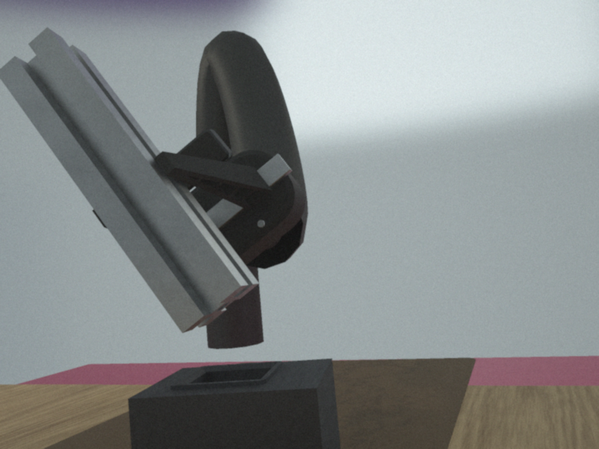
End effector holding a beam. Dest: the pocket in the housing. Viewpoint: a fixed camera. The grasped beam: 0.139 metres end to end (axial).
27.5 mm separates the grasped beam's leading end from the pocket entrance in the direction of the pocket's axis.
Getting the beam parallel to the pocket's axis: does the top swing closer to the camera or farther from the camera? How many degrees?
12 deg closer
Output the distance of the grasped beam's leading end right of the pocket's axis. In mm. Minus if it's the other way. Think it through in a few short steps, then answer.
Bottom at [223, 306], pocket at [229, 372]
Gap along the axis ≈ 27.5 mm
Pushed straight in, it lands at [228, 373]
Its miss has a component of 1.4 px left
Scale that way ≈ 2.44 px/mm
Offset = 1.4 / 2.44 = 0.6 mm
Answer: -0.6
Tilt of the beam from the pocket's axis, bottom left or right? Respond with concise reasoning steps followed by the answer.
Bottom at [223, 306]
50 mm back along its center line: [154, 214]
If it were straight, that would be at [213, 188]
The difference has a component of 61.7 px left
At about 2.39 px/mm, that's 61.7 / 2.39 = 25.8 mm
Its top leans asin(25.8 / 50) = 31° that way, so its bottom points right
Answer: right
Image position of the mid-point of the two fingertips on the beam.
[133, 189]
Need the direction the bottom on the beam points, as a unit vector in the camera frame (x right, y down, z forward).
[0.61, 0.78, -0.16]
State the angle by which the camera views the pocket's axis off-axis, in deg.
80
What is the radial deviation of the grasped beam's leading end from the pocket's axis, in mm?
2.2
